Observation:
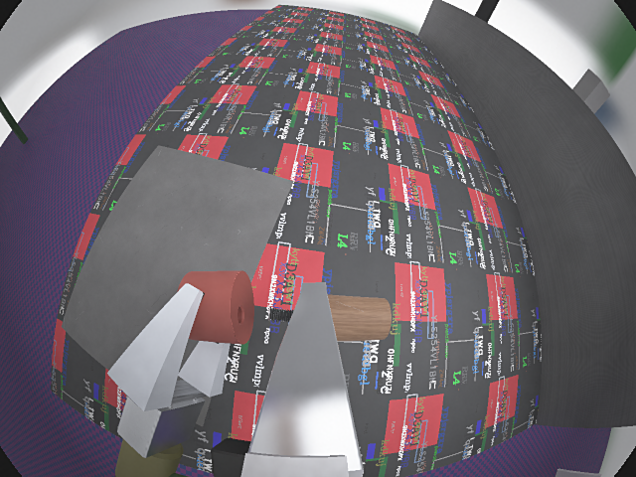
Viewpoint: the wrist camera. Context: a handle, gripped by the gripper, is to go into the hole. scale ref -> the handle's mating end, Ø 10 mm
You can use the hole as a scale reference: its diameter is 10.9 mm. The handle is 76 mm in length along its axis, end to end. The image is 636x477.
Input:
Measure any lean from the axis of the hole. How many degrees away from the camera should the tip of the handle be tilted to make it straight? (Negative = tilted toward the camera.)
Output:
9°
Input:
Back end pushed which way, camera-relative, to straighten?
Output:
Toward the camera.
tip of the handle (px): (269, 314)
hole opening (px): (241, 315)
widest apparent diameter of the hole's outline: 17 px
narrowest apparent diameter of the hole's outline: 6 px
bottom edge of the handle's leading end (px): (268, 321)
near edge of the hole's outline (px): (238, 315)
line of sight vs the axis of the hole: 71°
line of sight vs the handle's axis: 86°
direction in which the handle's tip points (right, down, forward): [-0.99, -0.09, -0.11]
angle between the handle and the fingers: 94°
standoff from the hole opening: 18.4 mm
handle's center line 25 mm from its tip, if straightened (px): (308, 313)
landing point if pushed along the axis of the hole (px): (241, 313)
